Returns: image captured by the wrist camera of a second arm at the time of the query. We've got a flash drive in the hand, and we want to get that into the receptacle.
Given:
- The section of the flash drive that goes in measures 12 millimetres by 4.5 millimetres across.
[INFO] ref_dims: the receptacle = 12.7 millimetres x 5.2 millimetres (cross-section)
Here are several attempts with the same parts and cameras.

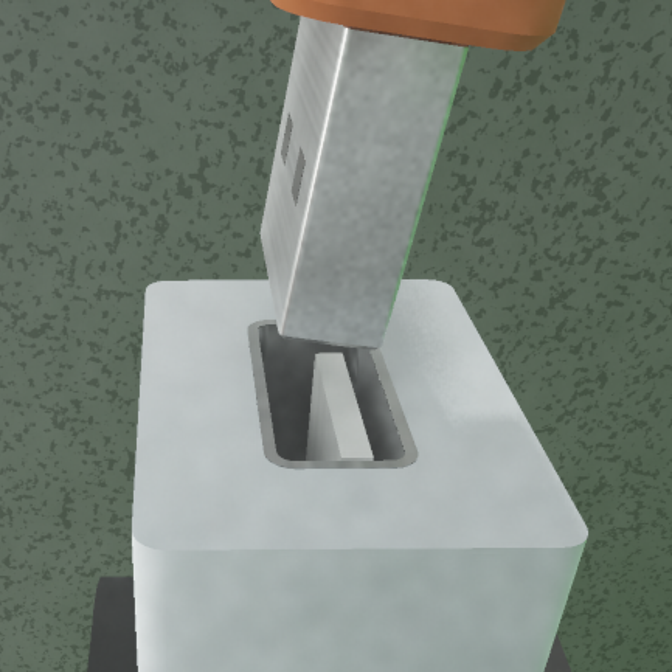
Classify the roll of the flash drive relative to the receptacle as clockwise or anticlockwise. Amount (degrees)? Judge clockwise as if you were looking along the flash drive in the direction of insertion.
0 degrees
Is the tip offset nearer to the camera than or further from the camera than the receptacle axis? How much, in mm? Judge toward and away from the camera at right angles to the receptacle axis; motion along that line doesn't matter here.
4.2 mm further
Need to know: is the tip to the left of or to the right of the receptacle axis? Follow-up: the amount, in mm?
0.8 mm left
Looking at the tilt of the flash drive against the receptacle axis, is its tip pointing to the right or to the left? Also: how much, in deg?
8 degrees left
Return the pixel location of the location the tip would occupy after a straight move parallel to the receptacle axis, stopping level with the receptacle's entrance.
[309, 343]

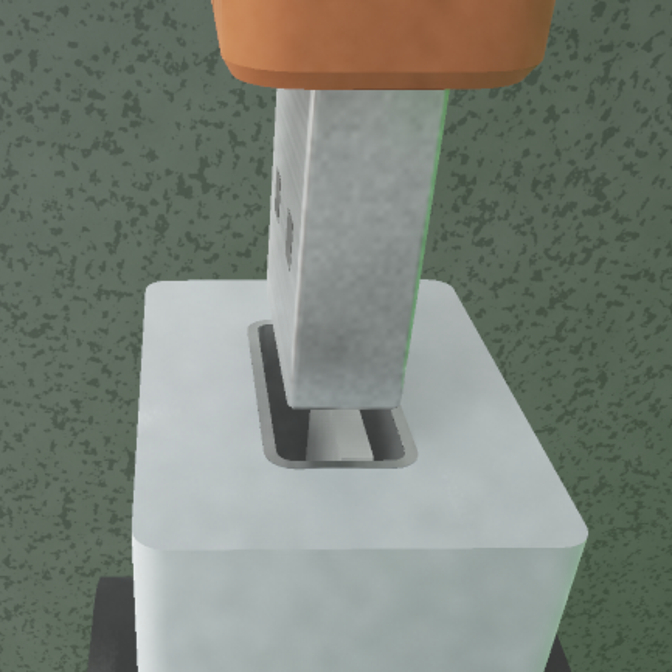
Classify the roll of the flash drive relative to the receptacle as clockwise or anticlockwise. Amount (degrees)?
0 degrees
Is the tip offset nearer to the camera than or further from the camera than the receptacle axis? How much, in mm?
0.4 mm further
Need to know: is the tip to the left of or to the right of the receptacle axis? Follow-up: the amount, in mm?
0.1 mm left
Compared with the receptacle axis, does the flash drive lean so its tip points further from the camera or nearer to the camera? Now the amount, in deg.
0 degrees
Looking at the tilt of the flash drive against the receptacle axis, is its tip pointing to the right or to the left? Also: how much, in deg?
0 degrees
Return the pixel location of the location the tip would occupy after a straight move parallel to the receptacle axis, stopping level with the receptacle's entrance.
[322, 381]

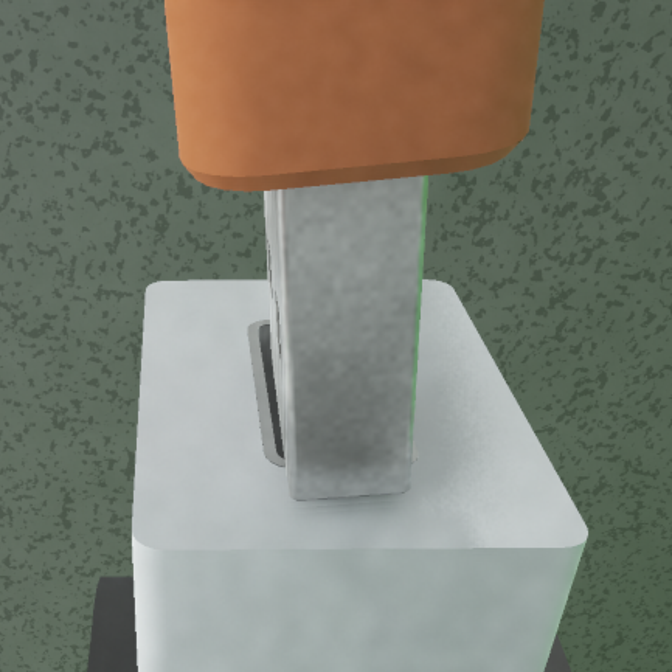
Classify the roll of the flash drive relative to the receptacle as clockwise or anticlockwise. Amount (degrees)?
1 degree clockwise
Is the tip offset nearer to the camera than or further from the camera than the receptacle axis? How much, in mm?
3.6 mm nearer
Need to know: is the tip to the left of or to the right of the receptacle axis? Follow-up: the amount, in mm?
0.5 mm right
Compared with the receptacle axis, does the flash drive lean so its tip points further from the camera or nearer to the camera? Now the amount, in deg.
1 degree further
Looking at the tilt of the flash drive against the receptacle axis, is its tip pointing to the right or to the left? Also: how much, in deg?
5 degrees right
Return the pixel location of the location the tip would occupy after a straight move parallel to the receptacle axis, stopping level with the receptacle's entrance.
[332, 426]

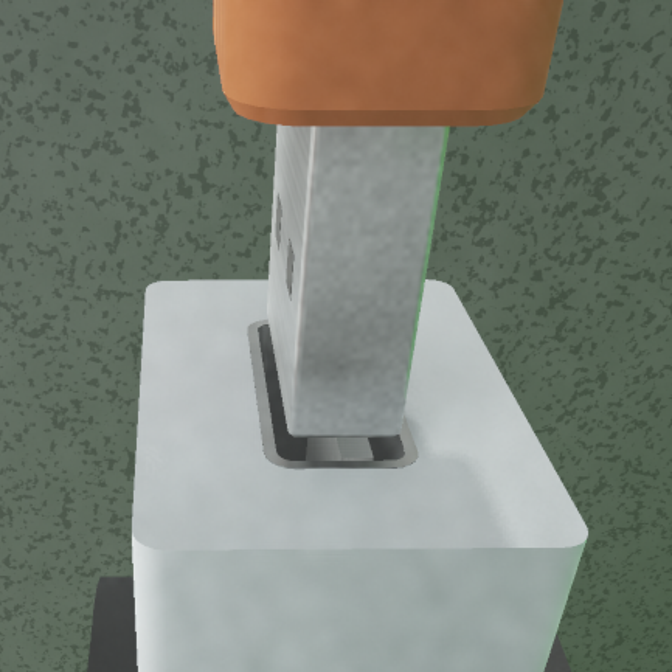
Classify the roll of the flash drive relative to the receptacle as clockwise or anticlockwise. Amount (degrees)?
0 degrees
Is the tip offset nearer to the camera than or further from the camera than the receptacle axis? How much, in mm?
0.2 mm nearer
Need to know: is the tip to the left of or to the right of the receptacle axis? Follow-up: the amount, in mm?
0.0 mm
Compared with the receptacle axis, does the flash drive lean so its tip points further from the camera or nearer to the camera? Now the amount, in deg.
0 degrees
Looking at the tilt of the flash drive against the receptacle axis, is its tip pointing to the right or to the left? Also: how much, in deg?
0 degrees
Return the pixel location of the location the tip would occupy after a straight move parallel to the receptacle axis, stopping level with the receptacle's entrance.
[324, 387]

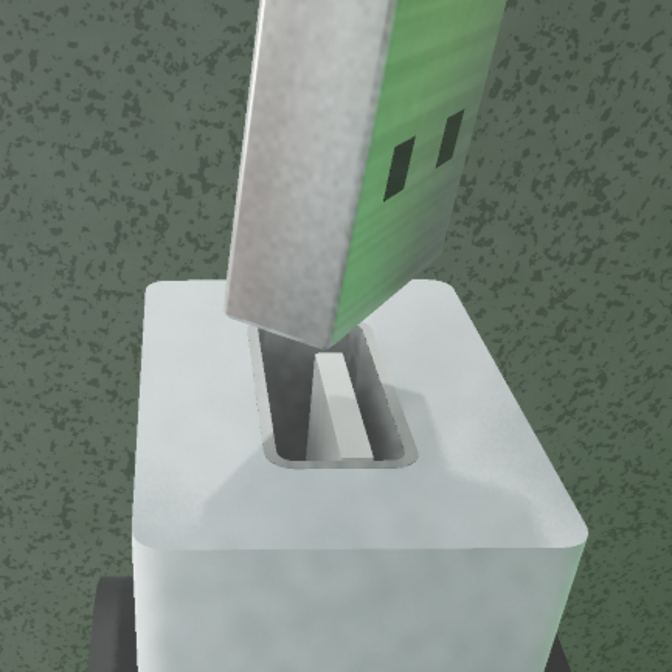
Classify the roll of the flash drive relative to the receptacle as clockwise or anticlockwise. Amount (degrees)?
32 degrees clockwise
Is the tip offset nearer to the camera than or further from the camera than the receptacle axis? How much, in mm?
1.5 mm nearer
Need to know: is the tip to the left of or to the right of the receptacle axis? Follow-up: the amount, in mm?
0.2 mm right
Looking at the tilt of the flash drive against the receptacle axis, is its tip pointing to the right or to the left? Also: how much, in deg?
5 degrees left
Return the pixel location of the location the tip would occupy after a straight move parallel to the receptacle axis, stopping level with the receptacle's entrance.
[327, 402]

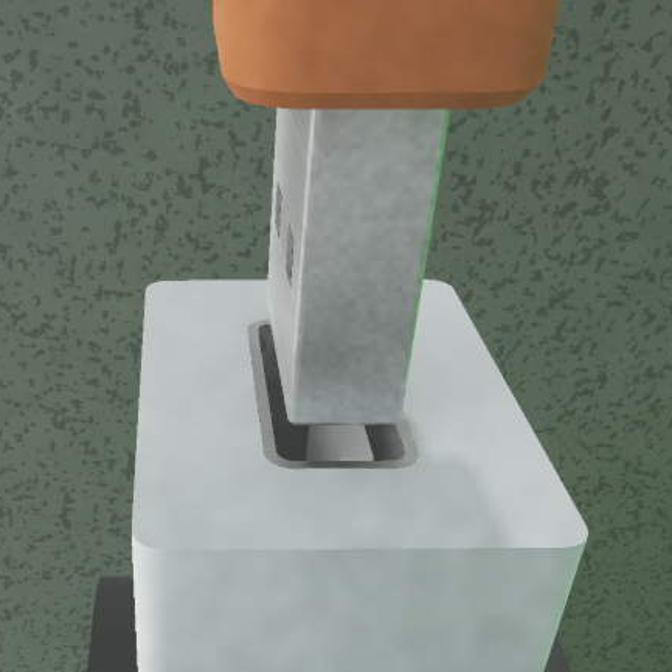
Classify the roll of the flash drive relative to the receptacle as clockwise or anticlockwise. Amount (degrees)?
0 degrees
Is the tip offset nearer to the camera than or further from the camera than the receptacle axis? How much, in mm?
0.0 mm
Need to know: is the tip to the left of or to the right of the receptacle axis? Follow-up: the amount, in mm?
0.0 mm
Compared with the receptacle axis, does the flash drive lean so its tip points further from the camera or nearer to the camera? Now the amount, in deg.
0 degrees
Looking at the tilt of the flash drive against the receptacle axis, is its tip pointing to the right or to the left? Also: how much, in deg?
0 degrees
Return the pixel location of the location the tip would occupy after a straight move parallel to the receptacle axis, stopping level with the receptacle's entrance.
[323, 385]

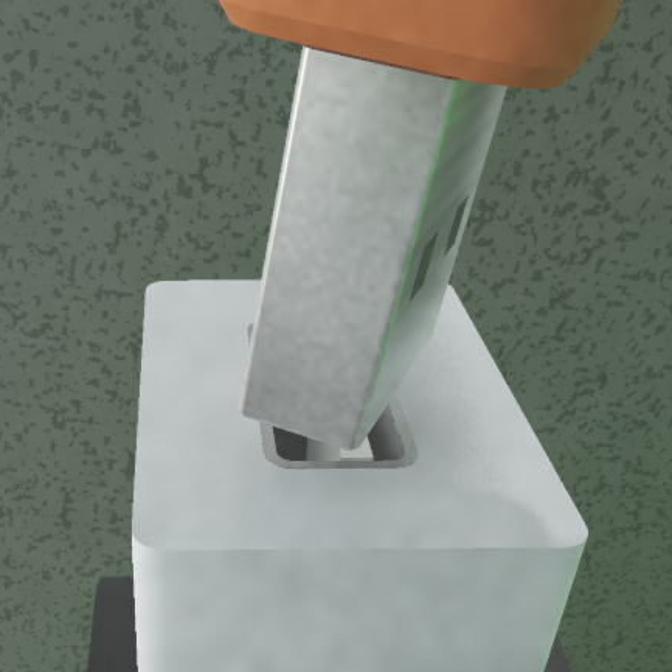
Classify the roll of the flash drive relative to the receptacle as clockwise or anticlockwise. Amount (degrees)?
25 degrees clockwise
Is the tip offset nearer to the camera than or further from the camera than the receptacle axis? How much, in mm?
4.8 mm nearer
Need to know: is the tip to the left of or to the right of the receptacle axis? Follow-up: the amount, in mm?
0.8 mm right
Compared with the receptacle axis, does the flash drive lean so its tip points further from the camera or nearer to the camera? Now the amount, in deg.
2 degrees nearer
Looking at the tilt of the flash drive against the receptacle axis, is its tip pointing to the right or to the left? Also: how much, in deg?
7 degrees left
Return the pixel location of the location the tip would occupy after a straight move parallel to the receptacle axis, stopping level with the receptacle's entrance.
[336, 442]

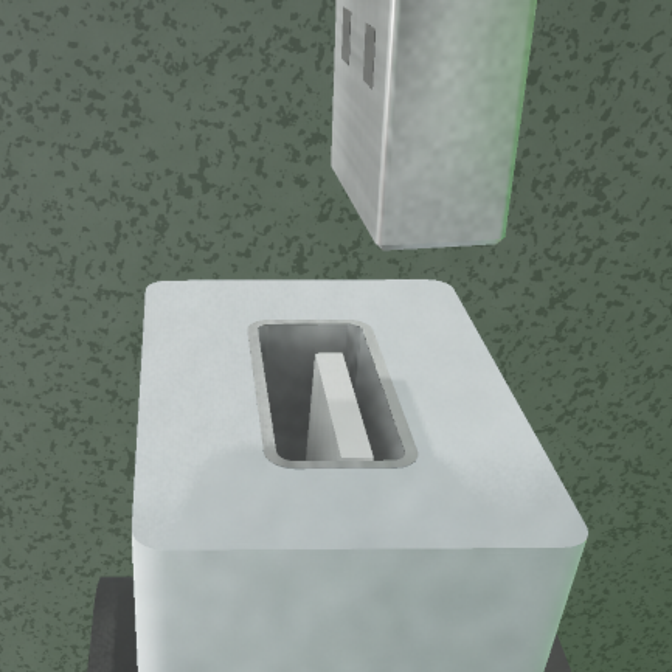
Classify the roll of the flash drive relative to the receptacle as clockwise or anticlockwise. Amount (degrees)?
0 degrees
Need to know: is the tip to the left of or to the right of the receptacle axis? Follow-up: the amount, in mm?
2.6 mm right
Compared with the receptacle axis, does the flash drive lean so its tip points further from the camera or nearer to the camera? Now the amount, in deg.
3 degrees nearer
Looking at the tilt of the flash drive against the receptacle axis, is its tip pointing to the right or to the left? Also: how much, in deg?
4 degrees right
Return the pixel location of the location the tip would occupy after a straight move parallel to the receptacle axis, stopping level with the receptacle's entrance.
[381, 387]
